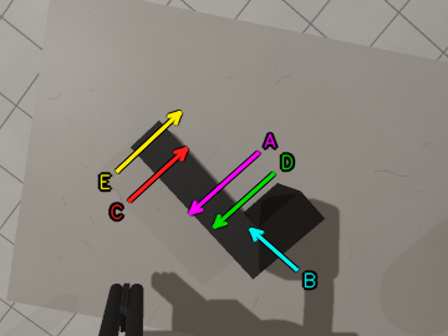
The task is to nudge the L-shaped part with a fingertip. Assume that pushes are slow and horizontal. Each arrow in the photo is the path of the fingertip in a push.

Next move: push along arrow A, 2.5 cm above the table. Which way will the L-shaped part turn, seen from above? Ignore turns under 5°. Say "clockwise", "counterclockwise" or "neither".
counterclockwise
